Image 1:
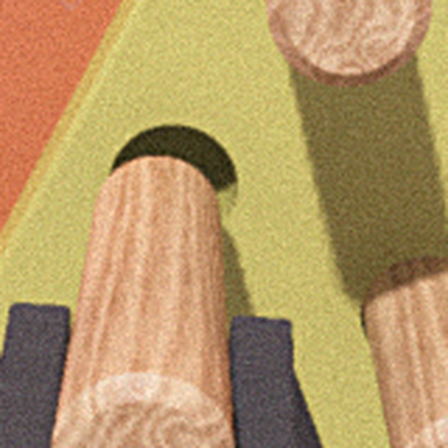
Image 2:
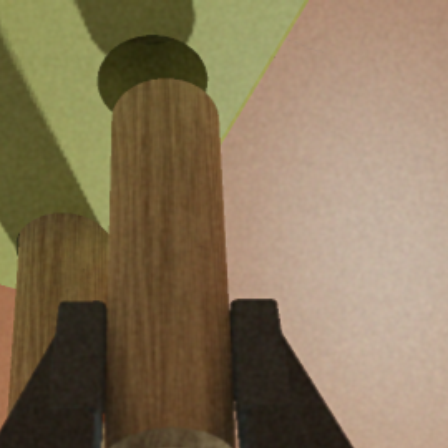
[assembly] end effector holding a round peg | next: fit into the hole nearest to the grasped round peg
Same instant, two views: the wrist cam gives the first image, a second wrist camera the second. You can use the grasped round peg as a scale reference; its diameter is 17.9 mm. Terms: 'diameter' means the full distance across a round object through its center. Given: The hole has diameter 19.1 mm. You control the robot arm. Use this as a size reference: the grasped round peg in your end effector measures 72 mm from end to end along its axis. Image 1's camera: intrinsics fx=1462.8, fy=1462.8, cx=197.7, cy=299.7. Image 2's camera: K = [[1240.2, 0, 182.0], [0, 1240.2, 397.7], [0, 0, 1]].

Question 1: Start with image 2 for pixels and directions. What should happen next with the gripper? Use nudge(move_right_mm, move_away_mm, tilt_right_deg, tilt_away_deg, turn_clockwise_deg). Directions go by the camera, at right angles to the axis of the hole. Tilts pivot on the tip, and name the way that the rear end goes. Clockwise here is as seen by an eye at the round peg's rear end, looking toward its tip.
nudge(-2.0, 0.6, 1, -2, 0)
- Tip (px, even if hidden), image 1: (157, 212)
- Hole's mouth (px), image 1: (173, 185)
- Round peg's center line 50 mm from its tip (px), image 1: (148, 364)
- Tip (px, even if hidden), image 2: (165, 113)
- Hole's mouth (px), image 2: (152, 82)
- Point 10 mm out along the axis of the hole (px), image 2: (153, 119)
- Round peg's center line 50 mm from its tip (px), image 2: (168, 347)
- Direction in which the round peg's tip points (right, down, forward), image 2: [-0.02, -0.80, 0.59]
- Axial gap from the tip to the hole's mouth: 9.4 mm
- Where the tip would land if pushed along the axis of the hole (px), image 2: (163, 78)
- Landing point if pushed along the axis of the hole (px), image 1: (159, 189)
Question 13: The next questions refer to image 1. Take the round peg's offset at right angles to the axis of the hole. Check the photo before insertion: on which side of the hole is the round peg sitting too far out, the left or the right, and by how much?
The left, 1.9 mm
